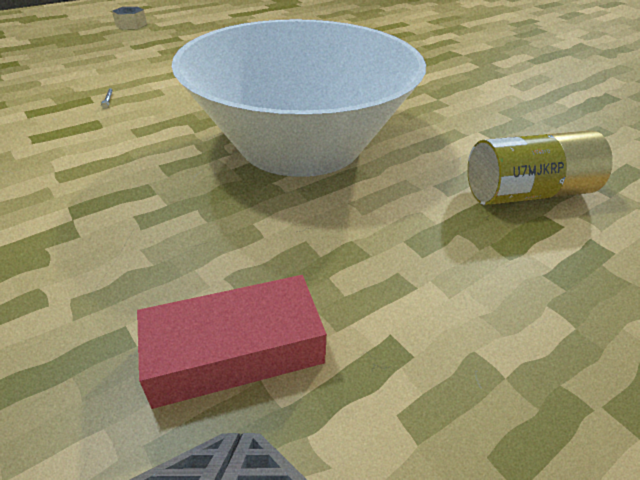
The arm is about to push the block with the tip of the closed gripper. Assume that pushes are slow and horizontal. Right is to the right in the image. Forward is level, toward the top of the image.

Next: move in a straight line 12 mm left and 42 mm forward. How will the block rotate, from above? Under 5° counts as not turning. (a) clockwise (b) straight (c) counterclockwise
a
